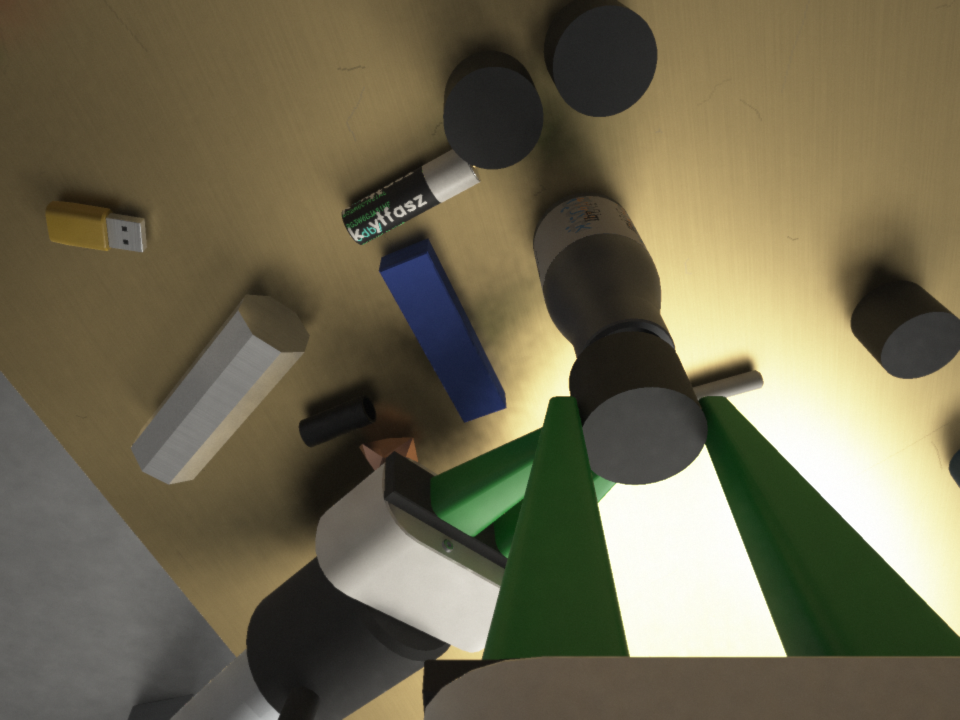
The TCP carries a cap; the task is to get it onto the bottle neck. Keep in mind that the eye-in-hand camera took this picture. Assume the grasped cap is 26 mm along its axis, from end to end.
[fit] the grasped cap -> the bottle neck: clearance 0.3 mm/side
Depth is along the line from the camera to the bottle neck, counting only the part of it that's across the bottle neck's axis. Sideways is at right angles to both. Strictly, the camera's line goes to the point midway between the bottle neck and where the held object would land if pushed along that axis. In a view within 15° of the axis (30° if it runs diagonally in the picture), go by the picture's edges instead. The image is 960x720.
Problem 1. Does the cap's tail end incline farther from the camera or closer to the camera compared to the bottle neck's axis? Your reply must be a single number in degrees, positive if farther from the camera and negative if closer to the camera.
-1

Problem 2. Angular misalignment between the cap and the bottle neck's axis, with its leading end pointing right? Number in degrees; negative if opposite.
1
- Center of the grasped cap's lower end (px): (624, 379)
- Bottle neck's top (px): (627, 361)
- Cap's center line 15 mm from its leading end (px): (635, 412)
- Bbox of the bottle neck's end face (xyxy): [581, 321, 674, 397]
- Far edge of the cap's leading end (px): (639, 419)
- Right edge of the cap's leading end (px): (680, 361)
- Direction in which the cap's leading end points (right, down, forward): [0.00, -0.55, 0.83]
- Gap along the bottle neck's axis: 8.6 mm
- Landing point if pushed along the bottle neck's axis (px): (618, 361)
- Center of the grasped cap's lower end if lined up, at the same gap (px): (634, 378)
